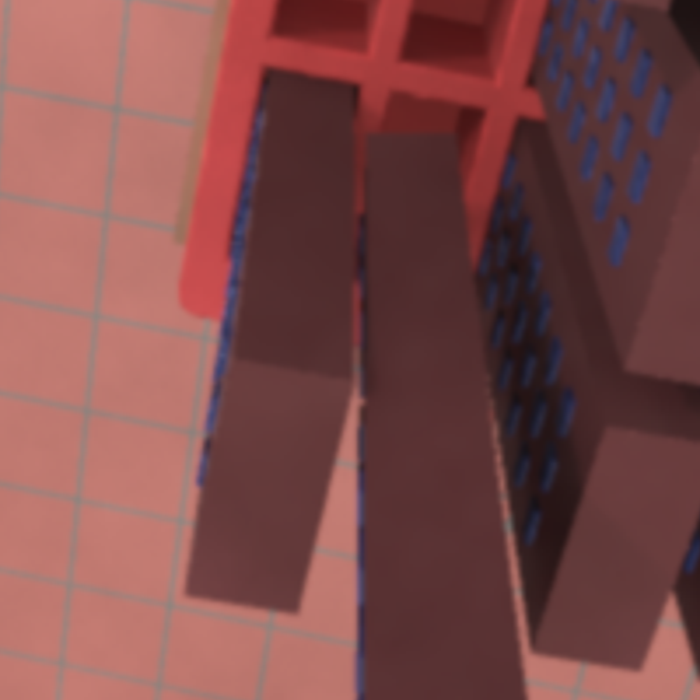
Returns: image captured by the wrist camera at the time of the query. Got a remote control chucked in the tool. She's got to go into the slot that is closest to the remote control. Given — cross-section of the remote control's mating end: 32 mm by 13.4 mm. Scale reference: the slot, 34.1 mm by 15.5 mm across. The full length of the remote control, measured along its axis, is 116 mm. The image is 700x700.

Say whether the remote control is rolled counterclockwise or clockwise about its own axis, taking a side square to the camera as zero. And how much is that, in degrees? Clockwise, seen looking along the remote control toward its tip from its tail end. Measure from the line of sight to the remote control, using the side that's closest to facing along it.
Clockwise, 4 degrees

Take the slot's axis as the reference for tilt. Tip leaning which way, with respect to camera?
Toward the camera.

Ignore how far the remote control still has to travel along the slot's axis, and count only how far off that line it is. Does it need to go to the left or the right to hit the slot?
right

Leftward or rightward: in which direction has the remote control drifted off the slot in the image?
Leftward

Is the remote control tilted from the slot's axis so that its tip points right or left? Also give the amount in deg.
Right, 1 degree

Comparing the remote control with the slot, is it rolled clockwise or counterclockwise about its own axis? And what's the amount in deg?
Counterclockwise, 12 degrees

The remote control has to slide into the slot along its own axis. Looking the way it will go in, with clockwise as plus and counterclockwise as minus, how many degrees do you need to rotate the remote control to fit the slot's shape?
+12°
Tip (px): (408, 229)
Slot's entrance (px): (416, 198)
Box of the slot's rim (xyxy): [348, 92, 488, 297]
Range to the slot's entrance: 25.2 cm
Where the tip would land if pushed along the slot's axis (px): (405, 185)
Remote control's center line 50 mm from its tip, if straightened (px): (422, 405)
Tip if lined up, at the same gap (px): (420, 242)
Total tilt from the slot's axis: 2 degrees
